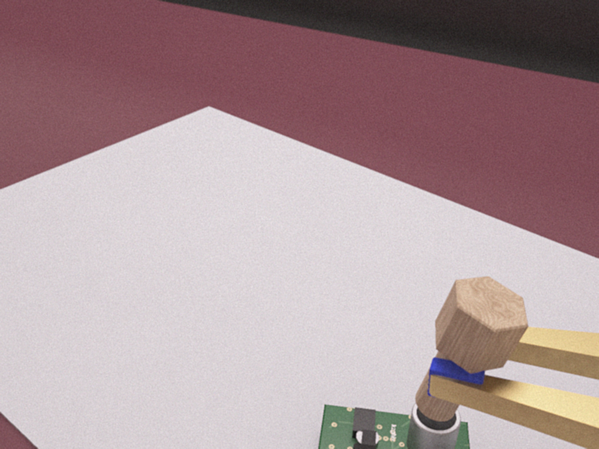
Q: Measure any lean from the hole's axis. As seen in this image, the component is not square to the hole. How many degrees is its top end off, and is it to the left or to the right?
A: 12 degrees, to the right

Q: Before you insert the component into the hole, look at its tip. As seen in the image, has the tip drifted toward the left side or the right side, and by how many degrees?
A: The left side, 12 degrees

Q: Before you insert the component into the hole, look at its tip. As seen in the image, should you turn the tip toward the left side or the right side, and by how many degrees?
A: The right side, 12 degrees

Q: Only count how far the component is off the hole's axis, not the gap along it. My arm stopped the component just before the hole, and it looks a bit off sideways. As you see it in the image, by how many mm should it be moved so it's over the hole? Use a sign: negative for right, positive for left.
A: -1.1 mm

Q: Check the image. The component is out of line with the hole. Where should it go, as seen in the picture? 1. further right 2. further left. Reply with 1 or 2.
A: 1

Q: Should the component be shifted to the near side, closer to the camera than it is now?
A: No
